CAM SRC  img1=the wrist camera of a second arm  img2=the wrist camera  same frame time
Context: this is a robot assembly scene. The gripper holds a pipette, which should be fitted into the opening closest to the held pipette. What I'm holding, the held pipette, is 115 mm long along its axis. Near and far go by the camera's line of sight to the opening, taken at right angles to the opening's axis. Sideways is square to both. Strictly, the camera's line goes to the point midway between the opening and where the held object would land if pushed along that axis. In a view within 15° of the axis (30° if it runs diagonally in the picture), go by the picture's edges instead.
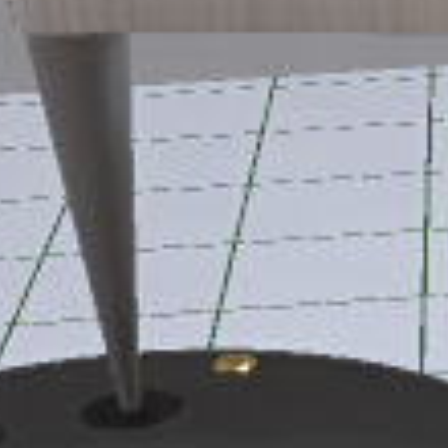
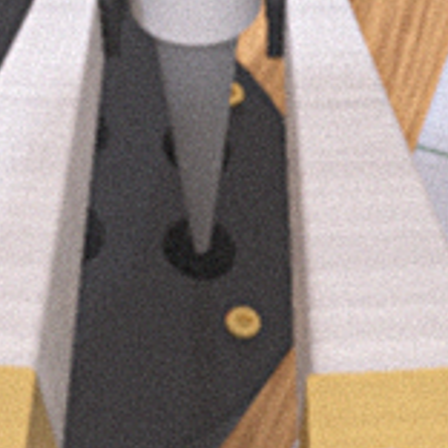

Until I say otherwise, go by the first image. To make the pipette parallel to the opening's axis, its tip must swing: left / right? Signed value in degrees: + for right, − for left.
0

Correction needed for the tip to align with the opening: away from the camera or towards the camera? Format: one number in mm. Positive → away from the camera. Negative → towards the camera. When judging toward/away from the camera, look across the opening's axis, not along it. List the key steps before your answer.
The first image: tip at (130, 405), opening at (131, 409)
The second image: tip at (201, 246), opening at (199, 248)
Let g be the gap along the axis, d the offset away from the first image's camera, and s the offset to the right in the first image
s ≈ -0.1 mm
In the first image it looks 0.4 mm out along the axis: 0.93 g + 0.37 d = 0.4
In the second image it looks 0.1 mm across the axis (right is positive): 0.96 d + 0.28 s = 0.1
Solving: g = 0.4 mm, d = 0.1 mm
Final answer: -0.1

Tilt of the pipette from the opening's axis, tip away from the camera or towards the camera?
away

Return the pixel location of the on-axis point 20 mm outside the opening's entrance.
(105, 231)

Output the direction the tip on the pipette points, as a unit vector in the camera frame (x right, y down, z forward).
[-0.02, 0.77, 0.63]

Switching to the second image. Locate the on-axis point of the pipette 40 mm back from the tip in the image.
(197, 53)

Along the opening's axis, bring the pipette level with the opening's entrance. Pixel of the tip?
(200, 248)

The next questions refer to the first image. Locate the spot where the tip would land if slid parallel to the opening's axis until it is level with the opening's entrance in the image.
(131, 409)
